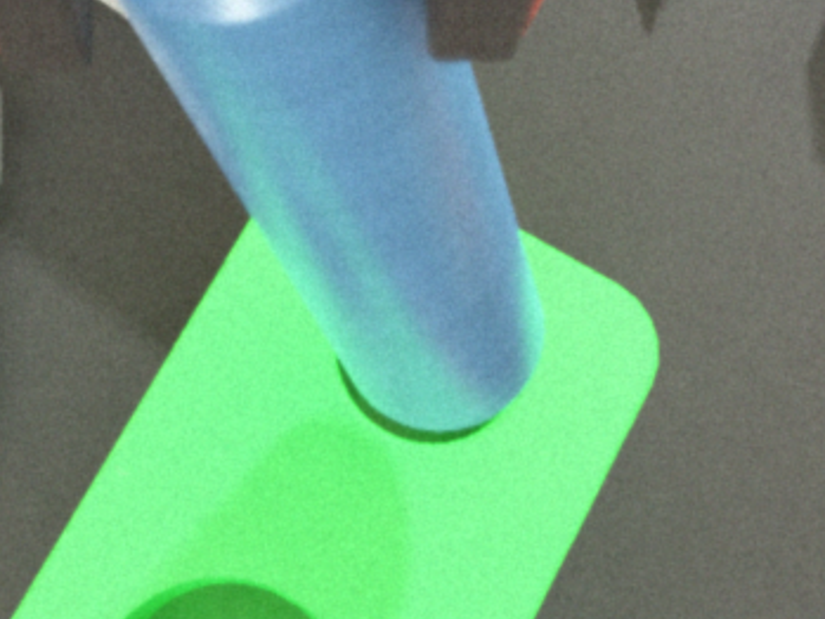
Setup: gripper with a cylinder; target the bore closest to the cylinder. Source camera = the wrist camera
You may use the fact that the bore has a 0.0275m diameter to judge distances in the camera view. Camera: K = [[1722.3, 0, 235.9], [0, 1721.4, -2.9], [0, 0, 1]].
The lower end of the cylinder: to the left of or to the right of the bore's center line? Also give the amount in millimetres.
right, 0.2 mm
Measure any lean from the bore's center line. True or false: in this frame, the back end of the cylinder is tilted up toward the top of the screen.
True
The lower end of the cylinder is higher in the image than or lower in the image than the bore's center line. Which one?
lower
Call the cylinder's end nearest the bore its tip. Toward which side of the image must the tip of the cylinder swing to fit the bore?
Left
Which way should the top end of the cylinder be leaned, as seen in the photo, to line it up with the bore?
Right
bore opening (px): [429, 346]
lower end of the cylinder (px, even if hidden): [443, 335]
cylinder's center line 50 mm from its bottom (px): [375, 182]
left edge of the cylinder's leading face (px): [359, 342]
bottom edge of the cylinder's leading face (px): [444, 419]
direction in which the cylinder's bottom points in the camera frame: [0.25, 0.50, 0.83]
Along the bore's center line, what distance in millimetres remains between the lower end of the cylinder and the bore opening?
Hard to tell when looking along the axis: probably 0 to 23 mm. A look from the side would settle it.
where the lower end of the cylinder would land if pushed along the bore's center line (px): [431, 354]
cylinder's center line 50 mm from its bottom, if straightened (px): [487, 264]
